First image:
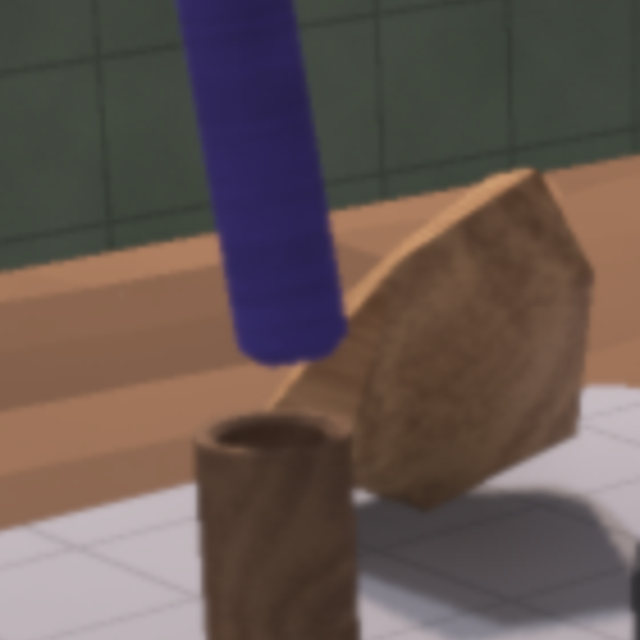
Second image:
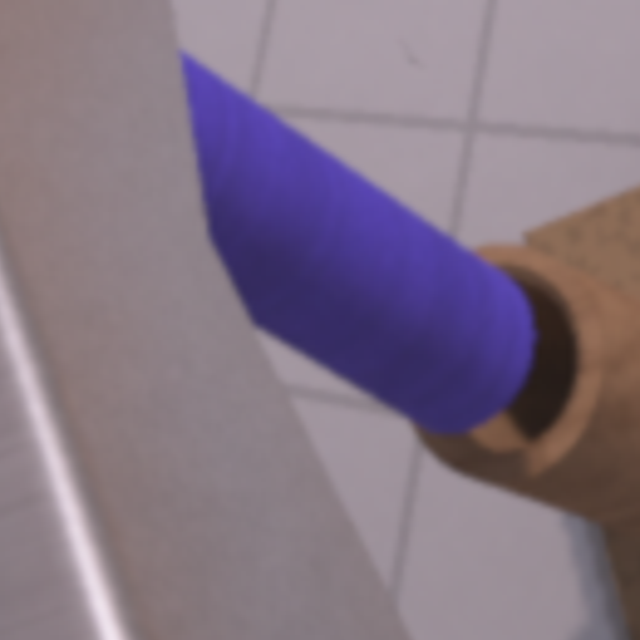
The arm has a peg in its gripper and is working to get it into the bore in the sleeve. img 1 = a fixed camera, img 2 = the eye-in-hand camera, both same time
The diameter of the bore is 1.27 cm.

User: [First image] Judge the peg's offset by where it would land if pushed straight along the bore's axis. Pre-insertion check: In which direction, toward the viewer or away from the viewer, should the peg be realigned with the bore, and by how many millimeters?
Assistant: Toward the viewer, 0.9 mm

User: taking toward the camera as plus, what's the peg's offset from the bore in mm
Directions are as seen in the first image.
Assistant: -0.9 mm

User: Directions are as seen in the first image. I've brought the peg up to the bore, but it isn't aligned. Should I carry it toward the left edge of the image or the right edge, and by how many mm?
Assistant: The left edge, 3.1 mm

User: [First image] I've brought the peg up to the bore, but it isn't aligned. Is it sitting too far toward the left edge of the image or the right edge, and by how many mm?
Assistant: The right edge, 3.1 mm

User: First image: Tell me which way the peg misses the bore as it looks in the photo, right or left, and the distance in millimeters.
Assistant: Right, 3.1 millimeters

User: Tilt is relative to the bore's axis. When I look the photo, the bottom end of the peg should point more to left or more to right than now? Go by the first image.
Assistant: left

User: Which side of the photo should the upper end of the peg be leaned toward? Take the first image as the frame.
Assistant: The right.

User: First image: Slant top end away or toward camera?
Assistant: toward

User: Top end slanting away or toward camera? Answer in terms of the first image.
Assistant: away
